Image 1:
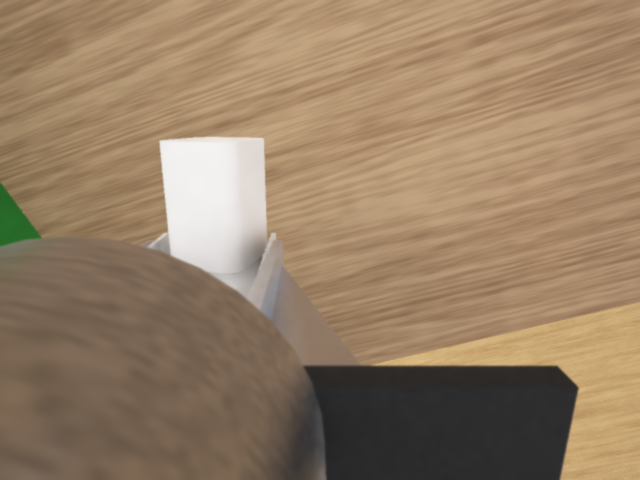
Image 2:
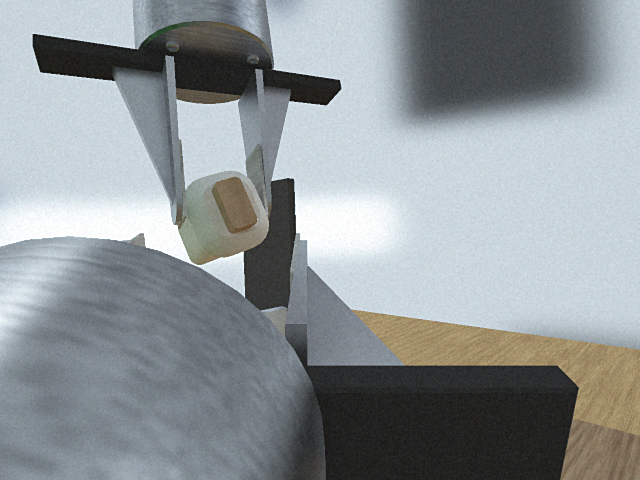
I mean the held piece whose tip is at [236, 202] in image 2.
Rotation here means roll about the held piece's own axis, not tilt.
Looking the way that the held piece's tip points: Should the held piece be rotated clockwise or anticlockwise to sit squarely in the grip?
anticlockwise

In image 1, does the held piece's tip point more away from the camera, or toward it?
away

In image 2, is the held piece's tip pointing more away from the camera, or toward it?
toward

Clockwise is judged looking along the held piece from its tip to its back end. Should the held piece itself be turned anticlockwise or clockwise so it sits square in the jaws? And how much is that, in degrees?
clockwise, 17.4°
